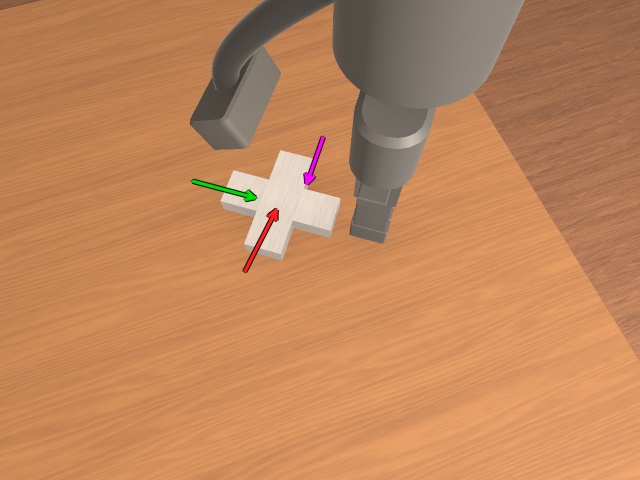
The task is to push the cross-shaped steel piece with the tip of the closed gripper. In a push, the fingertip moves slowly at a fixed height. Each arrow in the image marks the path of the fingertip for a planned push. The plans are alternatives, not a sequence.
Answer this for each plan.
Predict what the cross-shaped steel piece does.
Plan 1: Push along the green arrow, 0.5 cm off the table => It slides along with almost no turn.
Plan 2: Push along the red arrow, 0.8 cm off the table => It slides along with almost no turn.
